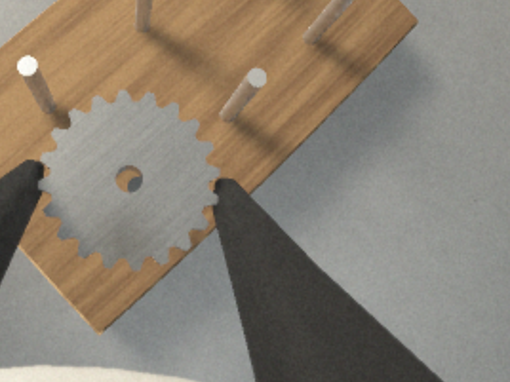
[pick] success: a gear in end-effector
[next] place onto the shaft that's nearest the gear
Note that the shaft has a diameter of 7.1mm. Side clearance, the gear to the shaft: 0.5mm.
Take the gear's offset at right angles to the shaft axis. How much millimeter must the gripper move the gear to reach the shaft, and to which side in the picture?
3.2 mm to the right
